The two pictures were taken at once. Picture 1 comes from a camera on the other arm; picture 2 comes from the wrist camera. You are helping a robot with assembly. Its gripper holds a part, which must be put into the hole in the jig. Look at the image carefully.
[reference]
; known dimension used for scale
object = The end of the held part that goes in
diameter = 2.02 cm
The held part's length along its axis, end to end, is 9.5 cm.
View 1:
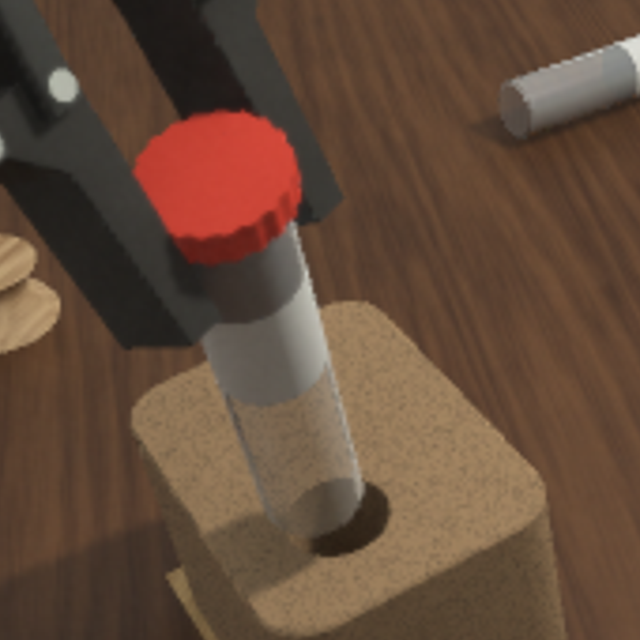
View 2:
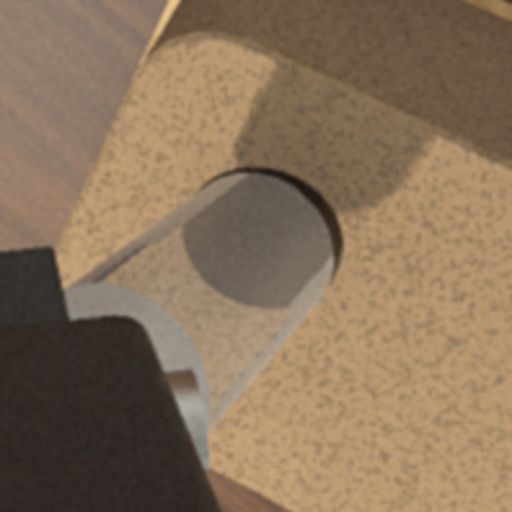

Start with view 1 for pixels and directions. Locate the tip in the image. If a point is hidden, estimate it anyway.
(312, 494)
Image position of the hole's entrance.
(337, 516)
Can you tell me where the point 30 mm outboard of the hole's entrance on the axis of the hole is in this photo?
(308, 408)
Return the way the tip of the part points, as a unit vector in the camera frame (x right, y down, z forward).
[0.15, 0.55, 0.82]
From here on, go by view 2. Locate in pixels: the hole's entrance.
(261, 239)
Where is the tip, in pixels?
(257, 247)
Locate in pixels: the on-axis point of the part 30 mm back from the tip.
(174, 324)
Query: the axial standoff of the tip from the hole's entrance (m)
0.010 m
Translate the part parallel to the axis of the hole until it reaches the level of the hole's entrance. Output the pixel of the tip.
(266, 212)
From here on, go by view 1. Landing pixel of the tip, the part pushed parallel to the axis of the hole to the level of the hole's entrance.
(322, 528)
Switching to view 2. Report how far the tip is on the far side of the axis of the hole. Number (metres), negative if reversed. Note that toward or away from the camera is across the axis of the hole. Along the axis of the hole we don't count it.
-0.004
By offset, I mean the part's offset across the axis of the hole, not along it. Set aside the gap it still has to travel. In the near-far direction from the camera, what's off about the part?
It's too near the camera.
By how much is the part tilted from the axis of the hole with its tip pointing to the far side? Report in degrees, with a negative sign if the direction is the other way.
7
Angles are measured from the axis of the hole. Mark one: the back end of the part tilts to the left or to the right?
left
